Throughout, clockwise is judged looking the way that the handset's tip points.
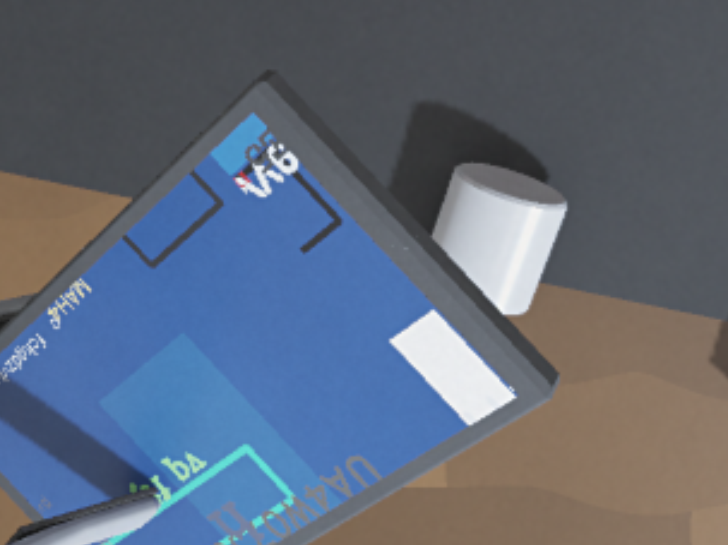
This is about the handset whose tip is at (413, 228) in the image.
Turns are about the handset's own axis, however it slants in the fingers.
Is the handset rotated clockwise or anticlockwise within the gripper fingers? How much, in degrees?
Clockwise, 28°
